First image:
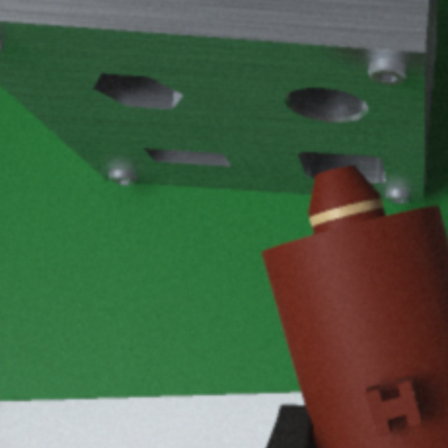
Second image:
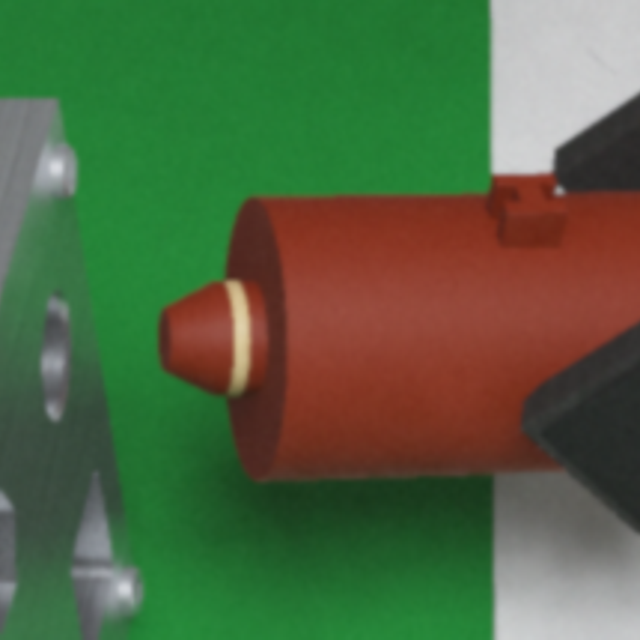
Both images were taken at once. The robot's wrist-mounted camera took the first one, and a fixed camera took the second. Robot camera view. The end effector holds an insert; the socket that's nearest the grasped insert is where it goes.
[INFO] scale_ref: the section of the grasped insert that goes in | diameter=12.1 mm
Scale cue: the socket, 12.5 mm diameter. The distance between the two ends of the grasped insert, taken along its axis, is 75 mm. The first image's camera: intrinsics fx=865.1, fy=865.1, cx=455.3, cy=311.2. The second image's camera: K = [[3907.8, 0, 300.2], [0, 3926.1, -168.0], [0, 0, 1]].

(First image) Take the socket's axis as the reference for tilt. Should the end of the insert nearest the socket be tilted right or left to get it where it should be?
right
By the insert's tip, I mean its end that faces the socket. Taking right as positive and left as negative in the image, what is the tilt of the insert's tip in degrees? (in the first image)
-21°
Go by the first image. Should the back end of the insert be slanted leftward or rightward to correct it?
It should be slanted leftward.
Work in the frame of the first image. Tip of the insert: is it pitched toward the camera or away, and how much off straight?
Toward, 12°
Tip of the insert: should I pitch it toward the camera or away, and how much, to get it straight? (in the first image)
Away, 12°
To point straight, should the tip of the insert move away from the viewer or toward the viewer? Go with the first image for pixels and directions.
away
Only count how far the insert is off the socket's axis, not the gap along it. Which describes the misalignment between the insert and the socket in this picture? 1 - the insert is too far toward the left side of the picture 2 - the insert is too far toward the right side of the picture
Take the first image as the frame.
2
